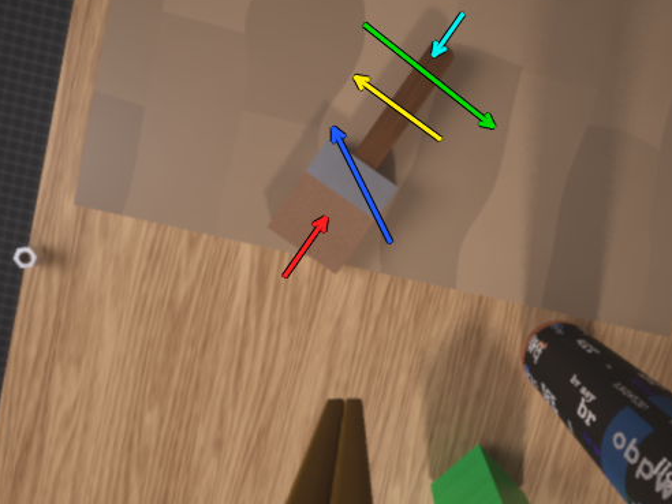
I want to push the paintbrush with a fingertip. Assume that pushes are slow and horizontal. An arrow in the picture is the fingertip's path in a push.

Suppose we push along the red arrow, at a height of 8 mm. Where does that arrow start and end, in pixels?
From (285, 275) to (325, 218)

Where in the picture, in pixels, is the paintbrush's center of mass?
(357, 172)

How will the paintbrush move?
It slides along with almost no turn.
